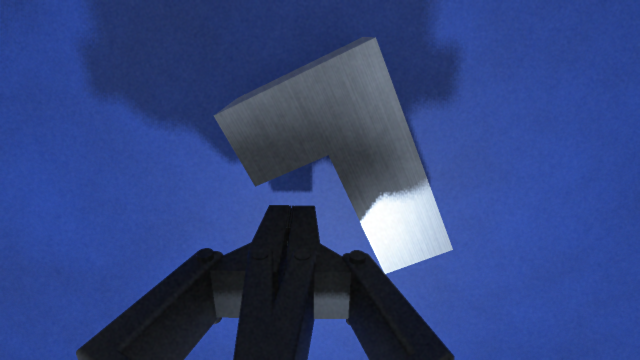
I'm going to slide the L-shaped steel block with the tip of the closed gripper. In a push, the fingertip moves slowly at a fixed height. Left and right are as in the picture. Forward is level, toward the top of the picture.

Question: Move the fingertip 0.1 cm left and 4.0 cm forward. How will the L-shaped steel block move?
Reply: It slides, and turns clockwise by about 30° (seen from above).

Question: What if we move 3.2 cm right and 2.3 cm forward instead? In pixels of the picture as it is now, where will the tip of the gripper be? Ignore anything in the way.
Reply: (381, 167)

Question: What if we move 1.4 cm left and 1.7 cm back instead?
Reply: (257, 260)

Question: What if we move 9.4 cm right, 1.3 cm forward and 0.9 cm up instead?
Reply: (566, 206)
